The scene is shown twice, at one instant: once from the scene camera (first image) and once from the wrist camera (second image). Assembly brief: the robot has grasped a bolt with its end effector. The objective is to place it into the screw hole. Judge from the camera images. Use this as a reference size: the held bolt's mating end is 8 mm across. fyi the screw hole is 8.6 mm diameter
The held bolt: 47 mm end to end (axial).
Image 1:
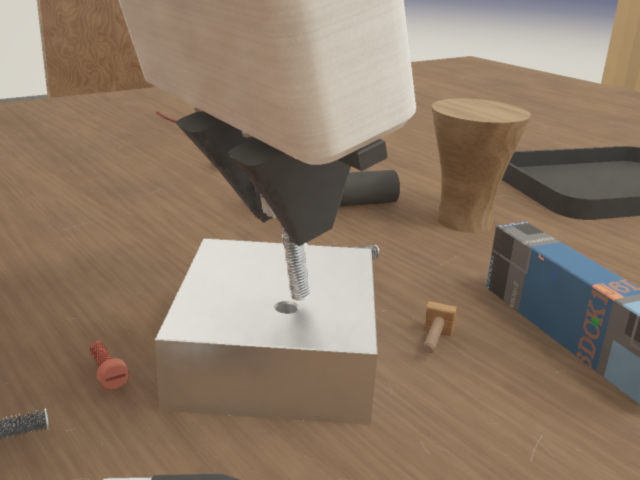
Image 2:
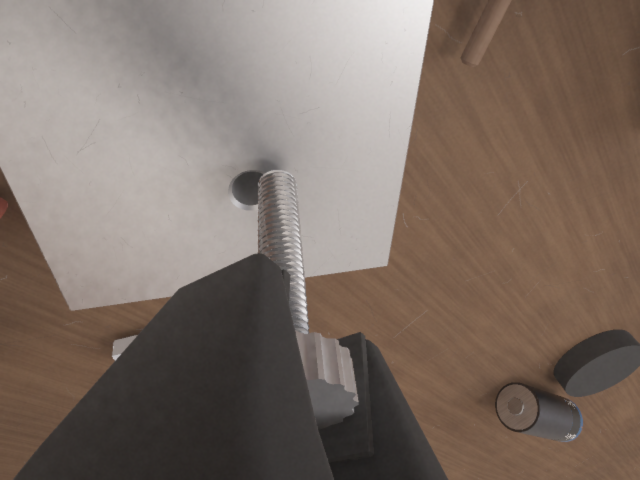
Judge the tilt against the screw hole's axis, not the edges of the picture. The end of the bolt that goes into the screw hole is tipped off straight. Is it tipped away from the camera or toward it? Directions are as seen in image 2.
toward
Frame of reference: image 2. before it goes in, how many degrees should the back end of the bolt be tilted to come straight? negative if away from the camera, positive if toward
+6°
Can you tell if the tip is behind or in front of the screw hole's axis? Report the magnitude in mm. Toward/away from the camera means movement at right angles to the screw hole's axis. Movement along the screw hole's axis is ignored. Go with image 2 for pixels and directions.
In front, 2.6 mm
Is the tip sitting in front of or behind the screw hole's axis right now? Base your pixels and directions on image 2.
In front
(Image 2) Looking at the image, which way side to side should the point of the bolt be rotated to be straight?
Left
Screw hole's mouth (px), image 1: (286, 307)
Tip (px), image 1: (300, 295)
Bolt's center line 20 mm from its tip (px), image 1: (294, 252)
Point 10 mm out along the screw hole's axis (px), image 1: (287, 284)
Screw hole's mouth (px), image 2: (252, 191)
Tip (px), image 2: (277, 184)
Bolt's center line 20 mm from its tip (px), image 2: (280, 258)
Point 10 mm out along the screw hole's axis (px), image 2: (258, 218)
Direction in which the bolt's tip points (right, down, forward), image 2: [-0.09, -0.73, 0.68]
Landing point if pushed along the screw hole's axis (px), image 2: (274, 174)
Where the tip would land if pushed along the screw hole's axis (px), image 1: (300, 303)
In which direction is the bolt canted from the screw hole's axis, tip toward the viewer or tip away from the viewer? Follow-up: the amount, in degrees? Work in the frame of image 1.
Away, 7 deg
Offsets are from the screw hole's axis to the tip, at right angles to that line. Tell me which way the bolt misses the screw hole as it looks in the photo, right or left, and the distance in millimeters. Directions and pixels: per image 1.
Right, 5.1 millimeters
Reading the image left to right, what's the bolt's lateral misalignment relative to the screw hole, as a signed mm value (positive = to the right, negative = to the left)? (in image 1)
+5.1 mm
